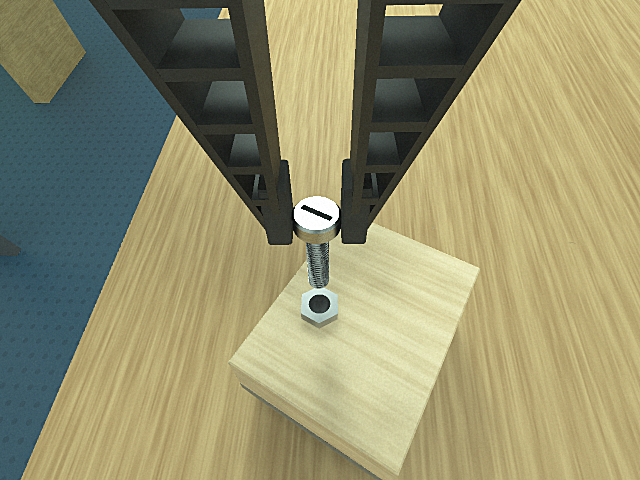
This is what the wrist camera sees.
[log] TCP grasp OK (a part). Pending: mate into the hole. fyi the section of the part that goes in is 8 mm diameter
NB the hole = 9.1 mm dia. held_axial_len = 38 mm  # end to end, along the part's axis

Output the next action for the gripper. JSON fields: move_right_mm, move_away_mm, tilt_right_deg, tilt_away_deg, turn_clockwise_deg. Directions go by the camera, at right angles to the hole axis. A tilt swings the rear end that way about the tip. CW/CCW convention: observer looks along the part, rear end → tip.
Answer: {"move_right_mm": 0.0, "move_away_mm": -0.3, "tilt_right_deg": 0, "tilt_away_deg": 0, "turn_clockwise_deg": 0}
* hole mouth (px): [319, 303]
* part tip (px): [318, 280]
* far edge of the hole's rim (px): [319, 294]
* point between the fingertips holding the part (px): [317, 228]
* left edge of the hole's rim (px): [308, 304]
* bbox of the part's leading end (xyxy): [308, 272, 328, 289]
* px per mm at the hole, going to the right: 2.4
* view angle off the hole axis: 28°
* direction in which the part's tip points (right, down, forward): [0.01, 0.63, 0.78]
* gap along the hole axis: 17.9 mm
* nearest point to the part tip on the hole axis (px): [318, 281]
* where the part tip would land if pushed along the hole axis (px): [319, 303]
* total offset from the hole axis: 0.3 mm
